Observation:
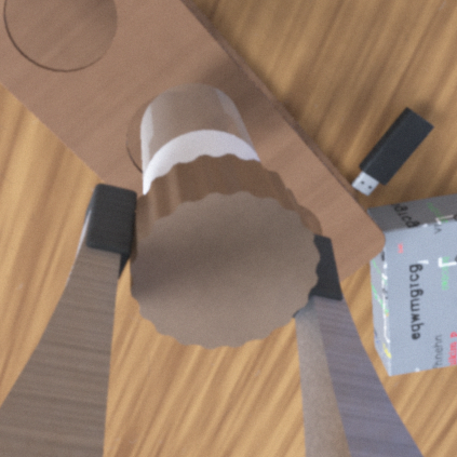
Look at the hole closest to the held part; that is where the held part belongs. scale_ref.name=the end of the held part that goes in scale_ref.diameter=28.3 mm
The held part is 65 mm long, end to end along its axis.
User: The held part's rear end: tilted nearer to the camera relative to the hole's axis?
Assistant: No

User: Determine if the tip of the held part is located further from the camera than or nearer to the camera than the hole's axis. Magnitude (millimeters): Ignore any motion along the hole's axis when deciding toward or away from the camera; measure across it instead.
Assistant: Nearer, 7.8 mm

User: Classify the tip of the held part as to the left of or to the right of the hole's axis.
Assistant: Right

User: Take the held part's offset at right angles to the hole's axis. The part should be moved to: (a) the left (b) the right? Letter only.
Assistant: a

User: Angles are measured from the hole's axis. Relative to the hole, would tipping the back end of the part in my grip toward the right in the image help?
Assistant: No

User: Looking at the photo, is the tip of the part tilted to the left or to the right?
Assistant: To the left.
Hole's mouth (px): [178, 140]
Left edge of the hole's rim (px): [126, 146]
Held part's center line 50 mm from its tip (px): [214, 228]
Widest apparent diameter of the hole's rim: 103 px
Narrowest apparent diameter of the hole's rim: 94 px
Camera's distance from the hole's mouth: 18.4 cm
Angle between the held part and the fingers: 19 degrees
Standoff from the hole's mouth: 11.4 mm
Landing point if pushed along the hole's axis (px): [188, 114]
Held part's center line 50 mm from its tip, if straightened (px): [204, 218]
